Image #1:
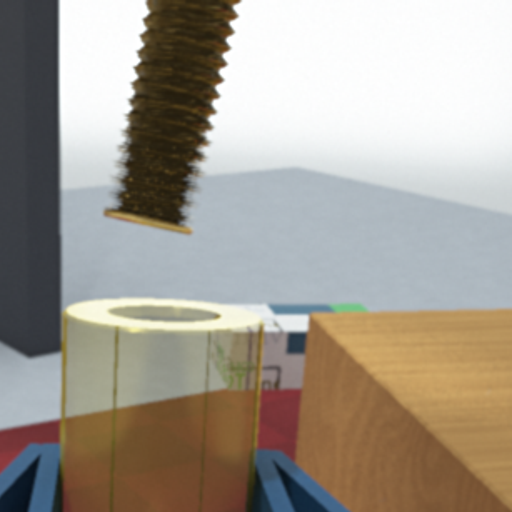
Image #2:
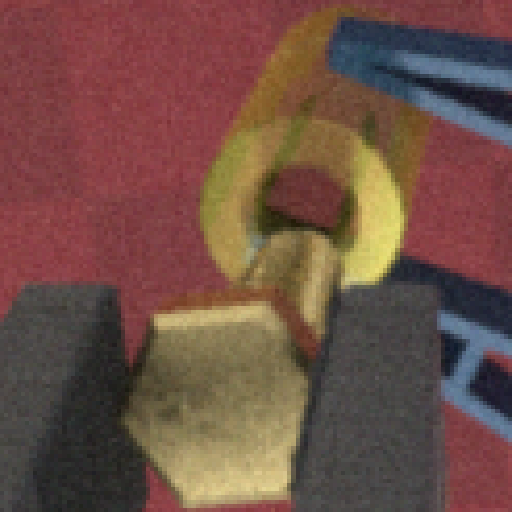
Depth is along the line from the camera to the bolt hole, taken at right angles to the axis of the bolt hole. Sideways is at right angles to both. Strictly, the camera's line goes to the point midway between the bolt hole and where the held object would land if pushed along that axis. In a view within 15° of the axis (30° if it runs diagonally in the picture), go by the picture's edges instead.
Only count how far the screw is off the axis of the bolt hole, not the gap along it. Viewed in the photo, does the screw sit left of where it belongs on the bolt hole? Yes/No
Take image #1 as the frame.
Yes

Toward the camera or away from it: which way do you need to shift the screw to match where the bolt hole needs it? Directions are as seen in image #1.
Away

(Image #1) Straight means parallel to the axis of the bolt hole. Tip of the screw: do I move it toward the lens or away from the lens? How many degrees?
Away from the lens, 3.7°

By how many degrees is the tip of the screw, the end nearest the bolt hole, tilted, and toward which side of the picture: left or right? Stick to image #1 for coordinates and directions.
9.6° to the left

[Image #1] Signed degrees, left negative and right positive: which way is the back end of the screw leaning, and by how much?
+9.6°

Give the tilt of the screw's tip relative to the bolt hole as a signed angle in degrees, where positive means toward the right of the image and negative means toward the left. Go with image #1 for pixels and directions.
-9.6°
